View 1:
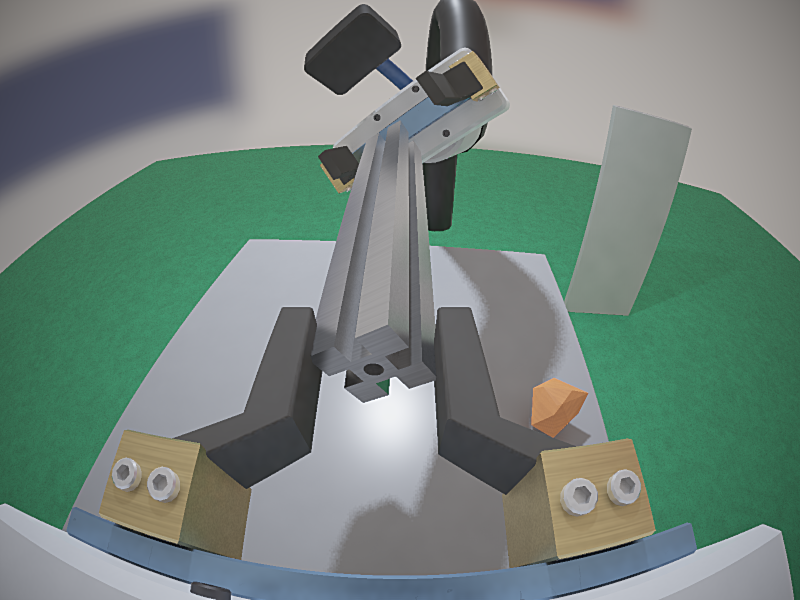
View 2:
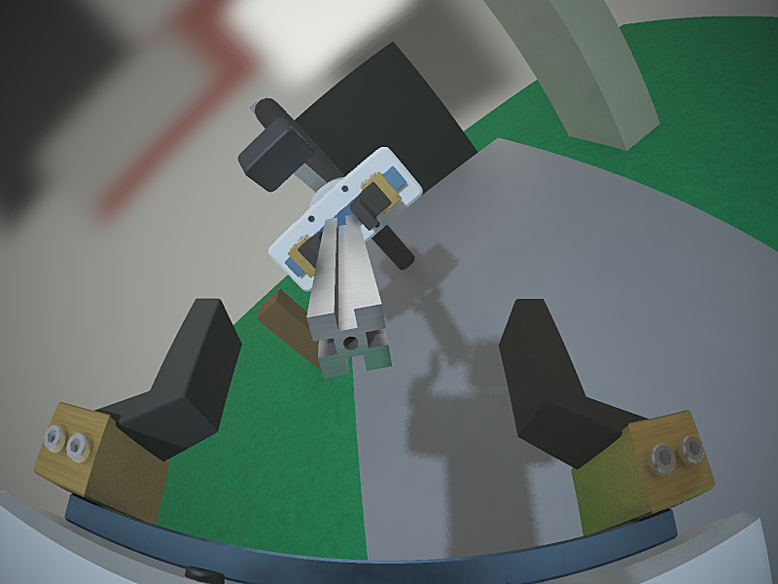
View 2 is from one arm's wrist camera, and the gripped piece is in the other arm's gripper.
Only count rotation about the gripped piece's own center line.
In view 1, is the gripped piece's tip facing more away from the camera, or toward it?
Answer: away

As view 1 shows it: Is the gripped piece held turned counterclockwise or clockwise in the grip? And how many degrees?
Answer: 31.6° counterclockwise

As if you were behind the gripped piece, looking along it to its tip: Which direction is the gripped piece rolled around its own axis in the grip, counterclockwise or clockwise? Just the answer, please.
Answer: counterclockwise
